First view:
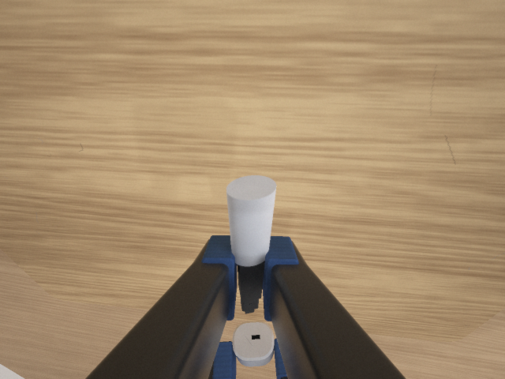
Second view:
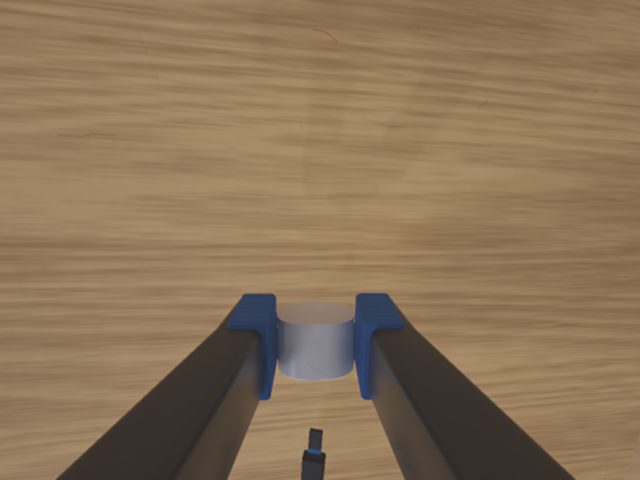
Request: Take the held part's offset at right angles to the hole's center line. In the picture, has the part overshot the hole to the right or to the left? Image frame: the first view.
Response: It has overshot to the left.
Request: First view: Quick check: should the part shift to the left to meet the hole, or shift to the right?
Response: It should shift to the right.
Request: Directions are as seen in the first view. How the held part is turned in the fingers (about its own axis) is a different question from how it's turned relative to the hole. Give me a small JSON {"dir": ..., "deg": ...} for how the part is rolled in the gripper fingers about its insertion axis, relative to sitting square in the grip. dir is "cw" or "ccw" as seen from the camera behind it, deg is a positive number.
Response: {"dir": "ccw", "deg": 12}
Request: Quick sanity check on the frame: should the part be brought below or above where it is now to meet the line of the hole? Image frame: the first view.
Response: Below
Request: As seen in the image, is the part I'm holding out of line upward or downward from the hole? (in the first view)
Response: upward
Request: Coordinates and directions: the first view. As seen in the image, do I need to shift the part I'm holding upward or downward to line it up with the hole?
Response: downward
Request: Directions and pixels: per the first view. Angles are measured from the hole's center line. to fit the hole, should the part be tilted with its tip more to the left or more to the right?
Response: right
